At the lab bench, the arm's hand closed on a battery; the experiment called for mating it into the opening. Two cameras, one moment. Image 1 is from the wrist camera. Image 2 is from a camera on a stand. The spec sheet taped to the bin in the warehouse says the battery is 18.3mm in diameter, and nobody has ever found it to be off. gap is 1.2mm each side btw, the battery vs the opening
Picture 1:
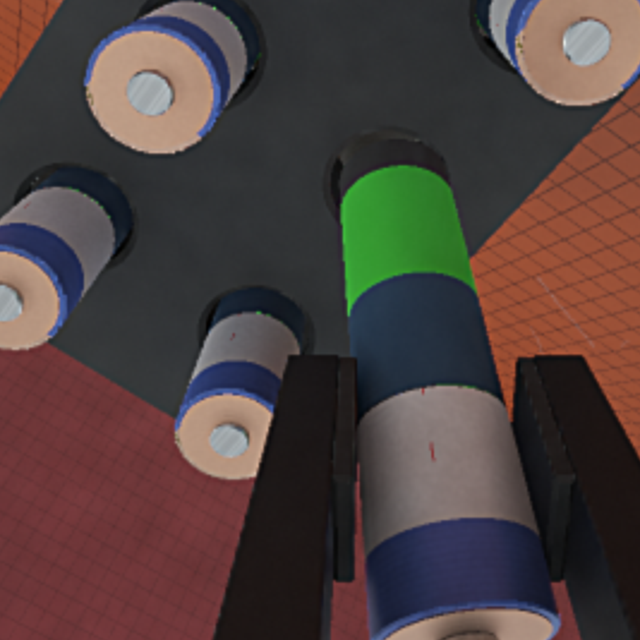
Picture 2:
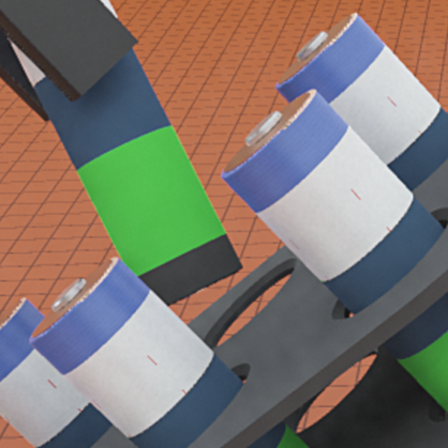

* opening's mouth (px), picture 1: (386, 186)
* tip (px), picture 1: (393, 179)
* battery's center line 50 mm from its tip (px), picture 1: (440, 479)
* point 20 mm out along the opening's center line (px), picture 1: (389, 237)
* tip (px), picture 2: (197, 292)
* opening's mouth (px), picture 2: (248, 304)
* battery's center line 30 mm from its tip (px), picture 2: (119, 138)
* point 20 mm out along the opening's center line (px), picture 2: (168, 223)
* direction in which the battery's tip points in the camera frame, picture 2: [0.44, 0.89, 0.07]
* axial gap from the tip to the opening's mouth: 7.9 mm
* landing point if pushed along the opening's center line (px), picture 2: (228, 323)
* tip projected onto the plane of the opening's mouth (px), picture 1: (391, 162)
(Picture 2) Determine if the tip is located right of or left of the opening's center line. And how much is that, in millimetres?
left, 4.8 mm
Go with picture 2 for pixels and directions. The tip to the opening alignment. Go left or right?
right
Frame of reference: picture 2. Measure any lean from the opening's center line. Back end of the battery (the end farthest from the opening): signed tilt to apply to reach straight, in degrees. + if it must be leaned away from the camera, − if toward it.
-9°
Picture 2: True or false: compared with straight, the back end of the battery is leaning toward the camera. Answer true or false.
false
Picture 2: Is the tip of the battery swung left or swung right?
It's swung left.
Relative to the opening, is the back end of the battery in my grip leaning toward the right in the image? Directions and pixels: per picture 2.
Yes
